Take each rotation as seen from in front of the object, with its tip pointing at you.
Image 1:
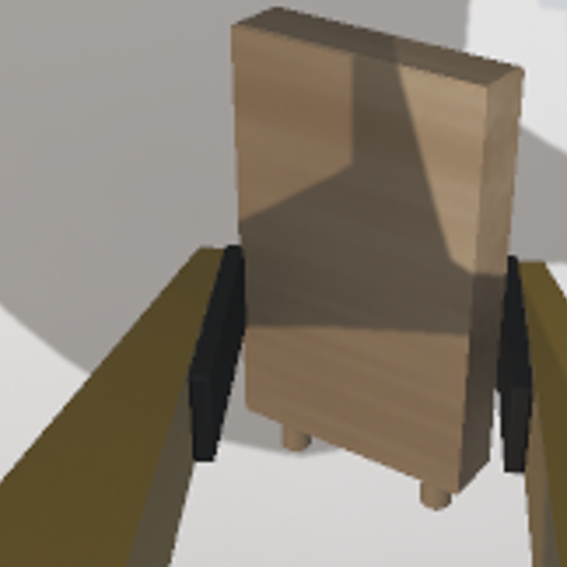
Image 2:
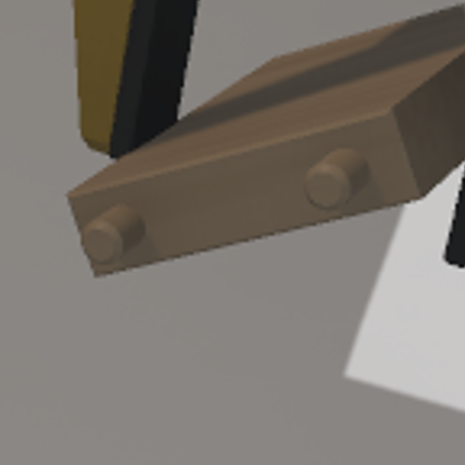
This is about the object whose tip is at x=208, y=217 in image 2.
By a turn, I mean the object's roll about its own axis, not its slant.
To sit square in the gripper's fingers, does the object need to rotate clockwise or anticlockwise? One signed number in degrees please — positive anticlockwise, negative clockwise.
-31
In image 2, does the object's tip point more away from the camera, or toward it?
toward
